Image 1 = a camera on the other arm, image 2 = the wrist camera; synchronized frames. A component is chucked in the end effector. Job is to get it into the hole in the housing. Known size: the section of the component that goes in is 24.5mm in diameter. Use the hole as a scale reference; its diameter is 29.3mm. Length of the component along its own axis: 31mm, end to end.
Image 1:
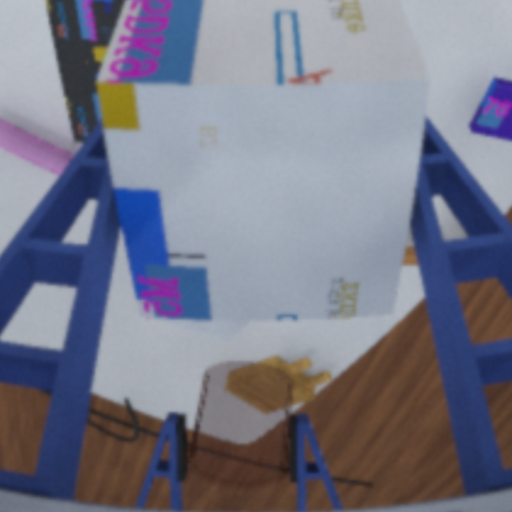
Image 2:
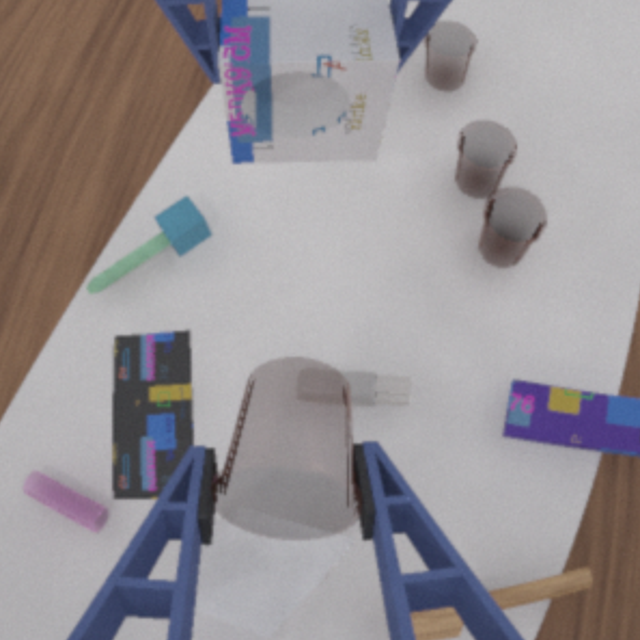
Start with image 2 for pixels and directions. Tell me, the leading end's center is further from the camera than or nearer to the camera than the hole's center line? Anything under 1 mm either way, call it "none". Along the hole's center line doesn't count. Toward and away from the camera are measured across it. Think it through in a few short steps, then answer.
Image 2: leading end at [298, 393], hole at [296, 107]
Image 1: leading end at [248, 379], hole at [249, 249]
Let g be the gap along the axis, d the offset away from image 2's camera, and s the offset to the right in image 2
s ≈ -2.4 mm
In image 2 it looks 64.7 mm out along the axis: 0.8 g + 0.6 d + 0.01 s = 64.7
In image 1 it looks 39.3 mm out along the axis: 0.65 g - 0.76 d + 0.05 s = 39.3
Solving: g = 73.0 mm, d = 10.6 mm
Answer: further

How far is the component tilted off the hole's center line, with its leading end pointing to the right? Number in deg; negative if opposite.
+6

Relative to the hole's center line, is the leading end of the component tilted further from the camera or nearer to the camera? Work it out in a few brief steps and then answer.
If it were straight, the component would be seen about 80° from end-on
It's seen about 49° from end-on
Its tail end leans 80 - 49 = 31° nearer to the camera, so its leading end points further from the camera
Answer: further
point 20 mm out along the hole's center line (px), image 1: [251, 306]
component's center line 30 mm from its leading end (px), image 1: [237, 458]
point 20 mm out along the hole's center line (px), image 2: [299, 171]
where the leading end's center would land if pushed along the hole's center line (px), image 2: [288, 130]
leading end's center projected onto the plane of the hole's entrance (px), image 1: [240, 212]

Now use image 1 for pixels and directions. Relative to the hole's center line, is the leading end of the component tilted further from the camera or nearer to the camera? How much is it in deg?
further, 31°

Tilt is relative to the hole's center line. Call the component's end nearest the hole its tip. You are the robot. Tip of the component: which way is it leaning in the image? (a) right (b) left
a

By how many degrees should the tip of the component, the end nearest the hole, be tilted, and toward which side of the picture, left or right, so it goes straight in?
8° to the left
